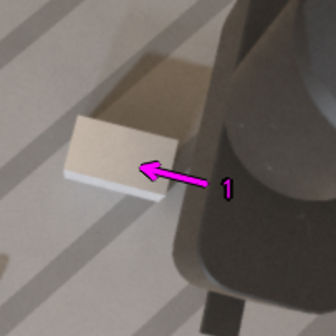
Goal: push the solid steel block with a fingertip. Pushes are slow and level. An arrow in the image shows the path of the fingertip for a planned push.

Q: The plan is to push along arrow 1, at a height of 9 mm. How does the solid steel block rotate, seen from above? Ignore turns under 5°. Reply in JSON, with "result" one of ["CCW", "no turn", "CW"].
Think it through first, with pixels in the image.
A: The push goes from [205, 183] to [142, 167].
In the image, it goes mostly left.
The center of mass is at [119, 159].
The push's line passes through the center of mass.
Pushing left, through the center of mass, slides it with almost no turn.
Answer: {"result": "no turn"}
